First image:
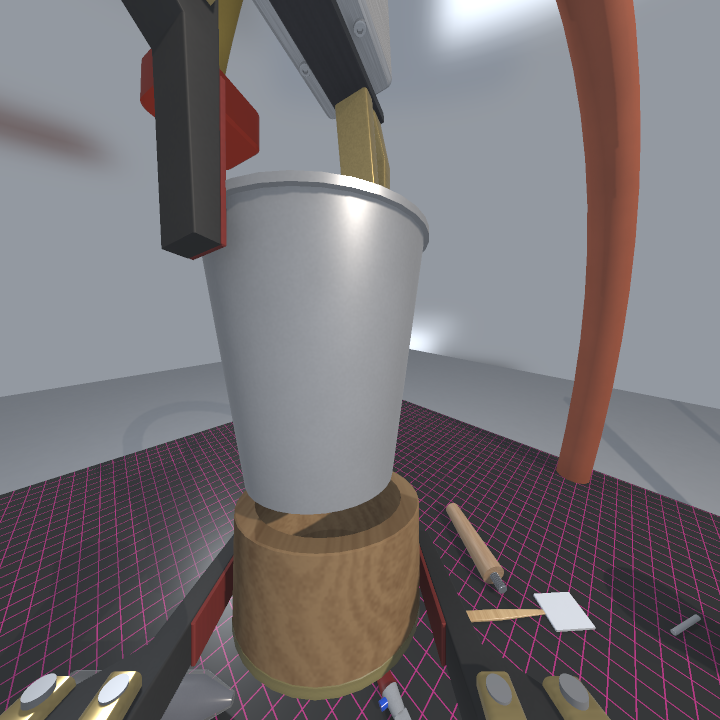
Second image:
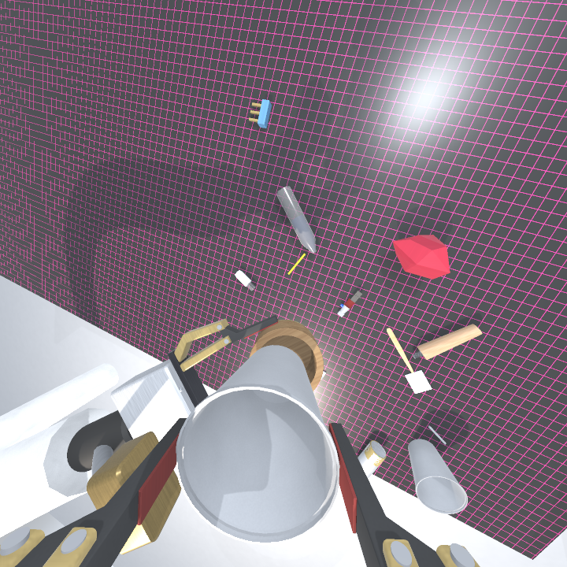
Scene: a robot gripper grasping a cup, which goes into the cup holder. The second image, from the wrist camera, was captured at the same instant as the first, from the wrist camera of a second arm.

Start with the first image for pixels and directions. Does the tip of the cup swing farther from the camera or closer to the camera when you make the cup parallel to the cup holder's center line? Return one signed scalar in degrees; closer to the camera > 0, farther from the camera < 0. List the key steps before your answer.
If it were straight, the cup would be seen about 69° from end-on
It's seen about 64° from end-on
Its back end leans 69 - 64 = 5° closer to the camera, so its tip points farther from the camera
Final answer: 5
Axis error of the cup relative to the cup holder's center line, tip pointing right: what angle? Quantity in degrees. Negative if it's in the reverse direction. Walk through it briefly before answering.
Tip at (321, 468)
50 mm back along its center line: (319, 321)
If it were straight, that would be at (322, 323)
The difference has a component of 2.9 px left
At about 2.94 px/mm, that's 2.9 / 2.94 = 1.0 mm
Its back end leans asin(1.0 / 50) = 1° that way, so its tip points right
Final answer: 1
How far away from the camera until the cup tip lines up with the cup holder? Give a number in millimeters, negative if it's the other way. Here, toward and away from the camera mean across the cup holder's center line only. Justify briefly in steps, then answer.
The first image: tip at (321, 468), cup holder at (330, 491)
The second image: tip at (275, 374), cup holder at (286, 365)
Let g be the gap along the axis, d the offset away from the first image's camera, and s the offset to the right in the first image
s ≈ -3.1 mm
In the first image it looks 7.2 mm out along the axis: 0.9 g + 0.43 d + 0.01 s = 7.2
In the second image it looks -8.5 mm across the axis (right is positive): 0.85 d + 0.52 s = -8.5
Solving: g = 11.9 mm, d = -8.1 mm
Final answer: 8.1
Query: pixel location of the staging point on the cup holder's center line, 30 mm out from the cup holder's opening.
(330, 410)
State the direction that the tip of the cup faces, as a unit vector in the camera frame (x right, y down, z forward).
[0.01, 1.00, 0.05]
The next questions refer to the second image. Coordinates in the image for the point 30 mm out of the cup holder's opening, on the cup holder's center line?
(286, 384)
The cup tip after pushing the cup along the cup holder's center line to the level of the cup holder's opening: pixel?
(276, 367)
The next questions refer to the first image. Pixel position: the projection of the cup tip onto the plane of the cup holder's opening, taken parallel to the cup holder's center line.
(321, 503)
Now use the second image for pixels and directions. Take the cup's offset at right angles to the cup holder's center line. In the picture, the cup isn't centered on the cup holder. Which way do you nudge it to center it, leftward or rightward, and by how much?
Rightward, 8.4 mm
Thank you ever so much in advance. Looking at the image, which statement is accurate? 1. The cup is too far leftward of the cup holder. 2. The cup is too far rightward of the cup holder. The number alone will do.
1
